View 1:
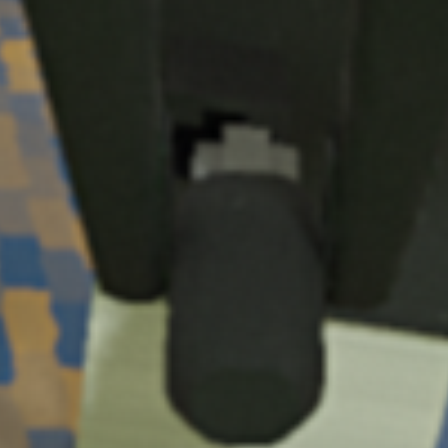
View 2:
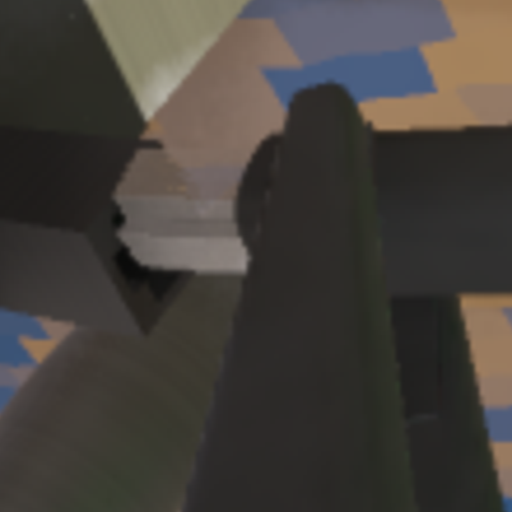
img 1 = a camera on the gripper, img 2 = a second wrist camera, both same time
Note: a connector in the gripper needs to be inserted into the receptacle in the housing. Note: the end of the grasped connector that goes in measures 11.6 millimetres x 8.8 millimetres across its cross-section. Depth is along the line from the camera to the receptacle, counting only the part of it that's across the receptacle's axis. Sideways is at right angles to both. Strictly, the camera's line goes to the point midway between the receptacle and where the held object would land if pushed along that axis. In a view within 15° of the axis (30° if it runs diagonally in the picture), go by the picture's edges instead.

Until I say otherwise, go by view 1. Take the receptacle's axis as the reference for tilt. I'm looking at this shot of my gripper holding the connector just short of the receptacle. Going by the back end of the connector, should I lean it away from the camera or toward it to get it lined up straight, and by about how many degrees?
Toward the camera, 5°
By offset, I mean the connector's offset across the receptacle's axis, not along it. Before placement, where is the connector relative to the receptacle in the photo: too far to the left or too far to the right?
It's too far to the right.
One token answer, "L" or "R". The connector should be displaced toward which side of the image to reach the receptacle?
L
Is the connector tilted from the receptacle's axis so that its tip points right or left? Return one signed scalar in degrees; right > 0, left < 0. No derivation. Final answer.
+1
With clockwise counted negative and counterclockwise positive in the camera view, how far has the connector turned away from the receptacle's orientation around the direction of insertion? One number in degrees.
+7°
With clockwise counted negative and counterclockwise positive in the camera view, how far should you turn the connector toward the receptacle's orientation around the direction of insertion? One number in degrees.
-7°
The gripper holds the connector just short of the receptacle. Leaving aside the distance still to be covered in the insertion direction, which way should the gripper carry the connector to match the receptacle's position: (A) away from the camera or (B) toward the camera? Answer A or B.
B
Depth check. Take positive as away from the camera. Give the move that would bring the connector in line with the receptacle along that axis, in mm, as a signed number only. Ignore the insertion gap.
-2
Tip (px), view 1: (246, 169)
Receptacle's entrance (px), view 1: (219, 155)
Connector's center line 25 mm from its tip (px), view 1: (245, 265)
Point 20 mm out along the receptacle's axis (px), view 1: (218, 212)
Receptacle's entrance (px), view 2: (152, 239)
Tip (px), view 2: (149, 209)
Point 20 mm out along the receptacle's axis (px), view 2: (316, 259)
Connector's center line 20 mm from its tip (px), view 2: (322, 213)
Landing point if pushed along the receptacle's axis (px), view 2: (145, 208)
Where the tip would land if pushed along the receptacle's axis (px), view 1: (246, 168)
